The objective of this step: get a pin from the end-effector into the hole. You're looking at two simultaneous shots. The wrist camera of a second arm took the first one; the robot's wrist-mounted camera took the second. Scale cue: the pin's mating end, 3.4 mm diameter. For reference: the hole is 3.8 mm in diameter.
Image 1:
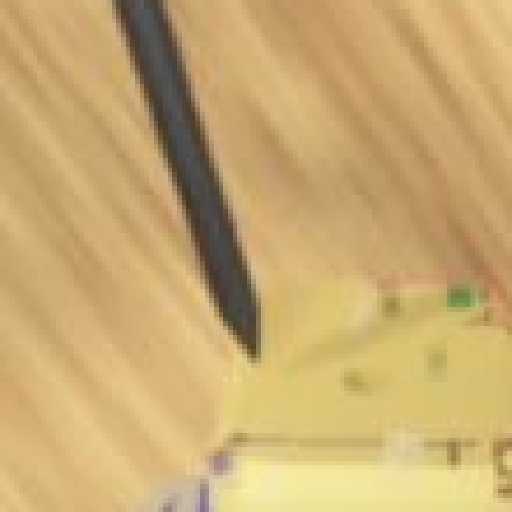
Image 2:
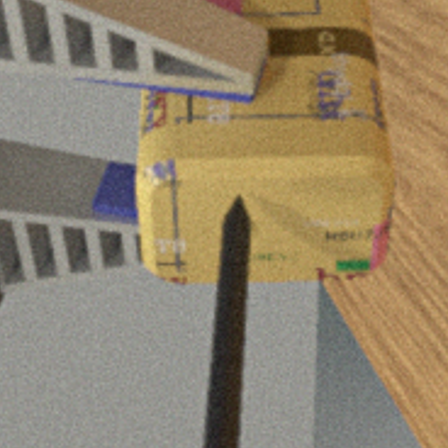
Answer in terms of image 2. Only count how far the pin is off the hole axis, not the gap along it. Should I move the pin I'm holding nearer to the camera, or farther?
I should move it farther.
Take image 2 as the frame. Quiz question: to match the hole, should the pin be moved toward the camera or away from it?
Away from it
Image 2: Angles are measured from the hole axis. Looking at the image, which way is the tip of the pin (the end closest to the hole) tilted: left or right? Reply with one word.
right
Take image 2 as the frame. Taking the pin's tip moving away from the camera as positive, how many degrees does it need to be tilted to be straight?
-13°
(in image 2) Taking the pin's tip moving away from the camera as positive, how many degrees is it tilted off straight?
13°
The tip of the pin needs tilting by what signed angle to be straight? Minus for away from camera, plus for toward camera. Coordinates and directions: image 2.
+13°
